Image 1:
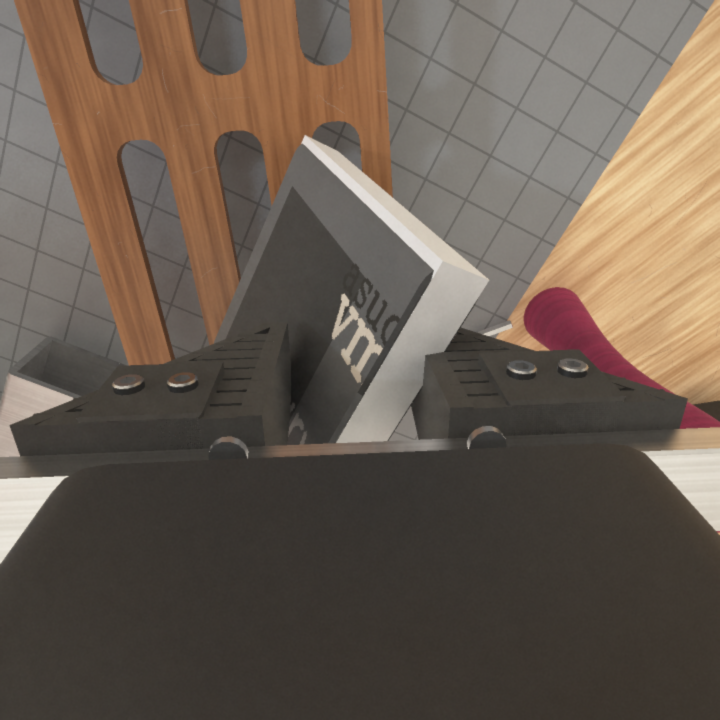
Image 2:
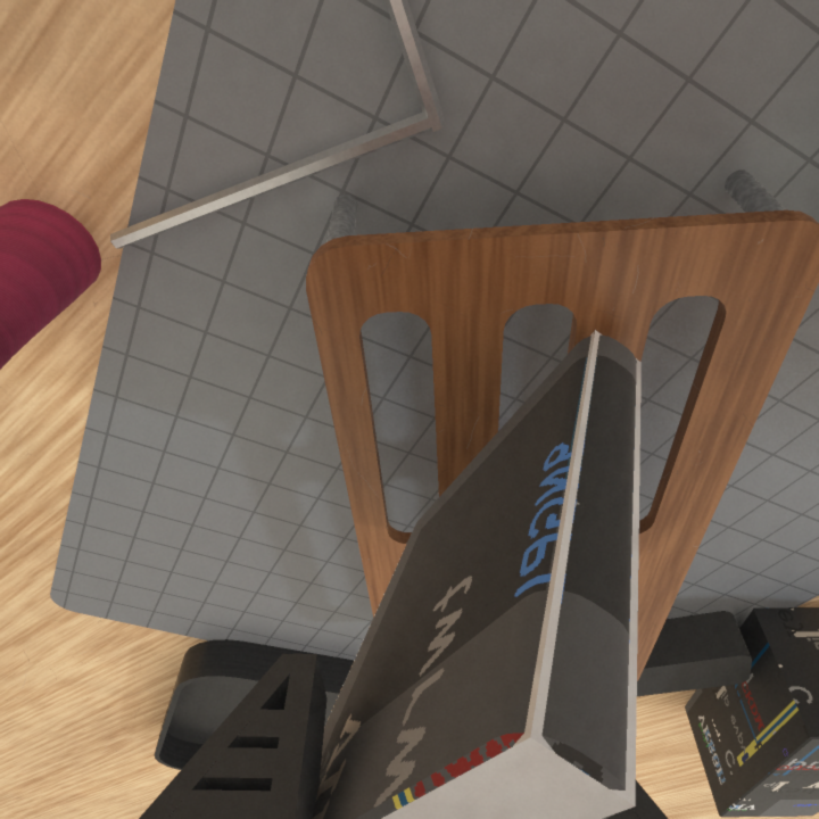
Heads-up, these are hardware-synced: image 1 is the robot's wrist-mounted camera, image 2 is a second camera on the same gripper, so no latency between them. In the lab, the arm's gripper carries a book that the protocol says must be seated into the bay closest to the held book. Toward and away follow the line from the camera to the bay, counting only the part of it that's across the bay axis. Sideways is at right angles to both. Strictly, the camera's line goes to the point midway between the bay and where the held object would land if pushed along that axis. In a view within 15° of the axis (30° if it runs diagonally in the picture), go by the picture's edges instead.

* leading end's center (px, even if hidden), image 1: (270, 259)
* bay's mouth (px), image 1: (257, 260)
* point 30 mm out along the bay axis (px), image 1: (242, 294)
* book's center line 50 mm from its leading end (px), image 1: (318, 350)
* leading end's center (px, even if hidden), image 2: (509, 459)
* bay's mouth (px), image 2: (528, 443)
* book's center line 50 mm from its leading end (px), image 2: (453, 645)
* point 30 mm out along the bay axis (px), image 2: (551, 558)
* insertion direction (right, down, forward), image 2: [0.00, -0.68, 0.73]
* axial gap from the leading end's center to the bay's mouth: 0.0035 m
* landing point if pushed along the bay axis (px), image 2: (508, 447)
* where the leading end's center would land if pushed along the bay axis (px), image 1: (271, 256)
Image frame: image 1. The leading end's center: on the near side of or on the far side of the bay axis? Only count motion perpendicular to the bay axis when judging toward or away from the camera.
near side
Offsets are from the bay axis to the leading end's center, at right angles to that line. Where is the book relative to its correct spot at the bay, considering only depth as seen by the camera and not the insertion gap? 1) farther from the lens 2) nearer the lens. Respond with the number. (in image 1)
2
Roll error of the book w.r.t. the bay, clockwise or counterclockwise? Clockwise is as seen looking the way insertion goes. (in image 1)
clockwise
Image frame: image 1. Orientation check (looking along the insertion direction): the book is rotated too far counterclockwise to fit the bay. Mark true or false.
False
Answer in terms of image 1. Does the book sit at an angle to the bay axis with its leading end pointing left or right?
left
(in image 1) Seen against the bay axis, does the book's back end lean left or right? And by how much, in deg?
right, 21°
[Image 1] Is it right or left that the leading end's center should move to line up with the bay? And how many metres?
left, 0.0033 m
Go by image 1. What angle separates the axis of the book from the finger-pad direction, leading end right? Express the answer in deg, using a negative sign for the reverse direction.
-17
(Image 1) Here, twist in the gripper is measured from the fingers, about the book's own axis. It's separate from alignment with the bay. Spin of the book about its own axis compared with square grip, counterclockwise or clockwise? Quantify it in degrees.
clockwise, 29°
